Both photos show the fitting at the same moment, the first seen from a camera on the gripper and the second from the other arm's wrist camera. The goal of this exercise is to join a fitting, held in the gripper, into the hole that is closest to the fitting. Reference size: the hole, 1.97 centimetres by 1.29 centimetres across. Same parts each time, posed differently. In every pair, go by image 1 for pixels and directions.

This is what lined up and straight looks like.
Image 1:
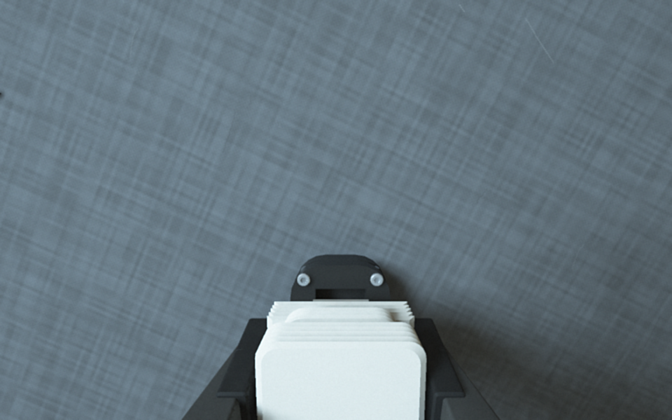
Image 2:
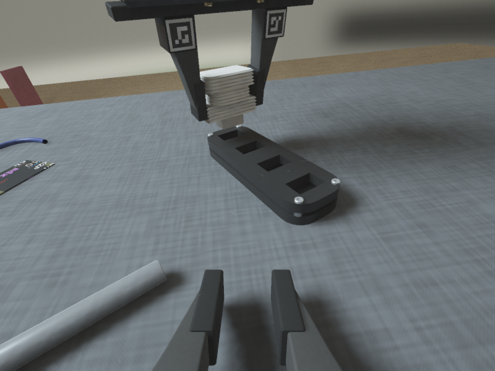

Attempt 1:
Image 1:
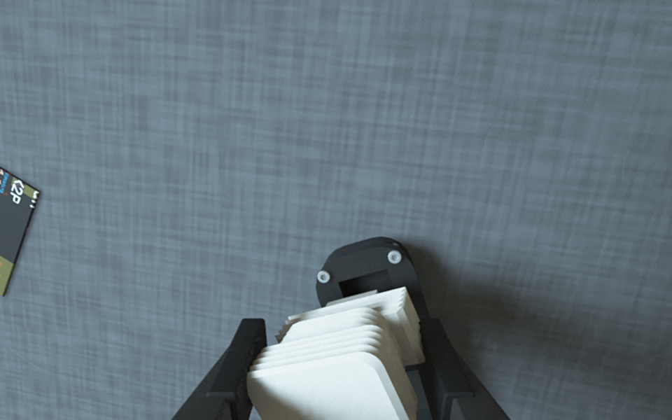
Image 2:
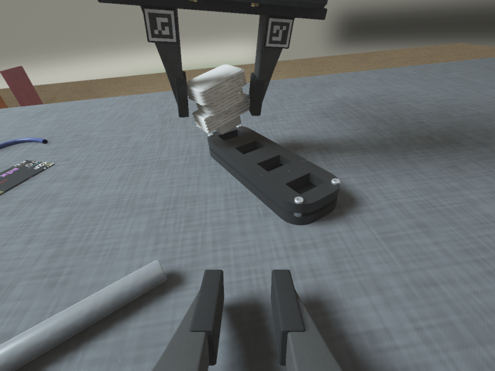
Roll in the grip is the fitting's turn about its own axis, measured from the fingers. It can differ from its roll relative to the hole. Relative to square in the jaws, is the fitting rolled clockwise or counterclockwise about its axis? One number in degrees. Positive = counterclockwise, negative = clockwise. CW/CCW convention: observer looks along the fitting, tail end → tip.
25
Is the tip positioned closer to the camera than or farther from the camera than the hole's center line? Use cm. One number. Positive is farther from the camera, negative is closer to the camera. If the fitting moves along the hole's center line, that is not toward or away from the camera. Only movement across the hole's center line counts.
0.37
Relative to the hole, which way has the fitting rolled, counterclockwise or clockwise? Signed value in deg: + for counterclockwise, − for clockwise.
5
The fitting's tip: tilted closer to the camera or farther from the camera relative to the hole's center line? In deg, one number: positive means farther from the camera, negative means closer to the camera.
-8
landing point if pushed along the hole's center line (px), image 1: (361, 299)
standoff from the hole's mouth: 0.91 cm

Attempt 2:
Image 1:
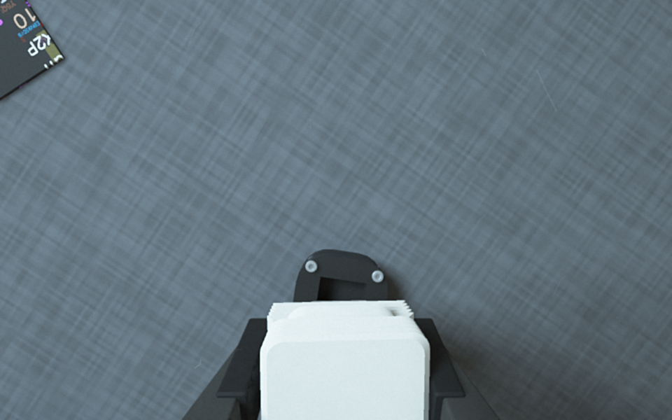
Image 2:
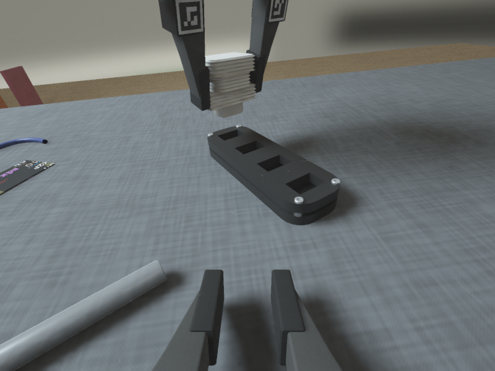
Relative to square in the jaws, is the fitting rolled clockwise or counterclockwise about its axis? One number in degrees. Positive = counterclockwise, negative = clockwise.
0
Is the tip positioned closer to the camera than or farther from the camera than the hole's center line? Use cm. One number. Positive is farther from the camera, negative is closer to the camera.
0.18
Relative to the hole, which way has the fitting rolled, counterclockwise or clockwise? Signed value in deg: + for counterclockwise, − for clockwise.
9
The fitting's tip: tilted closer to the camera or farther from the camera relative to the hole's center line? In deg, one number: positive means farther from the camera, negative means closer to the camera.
-1
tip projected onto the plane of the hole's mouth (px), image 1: (338, 299)
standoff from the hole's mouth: 1.91 cm
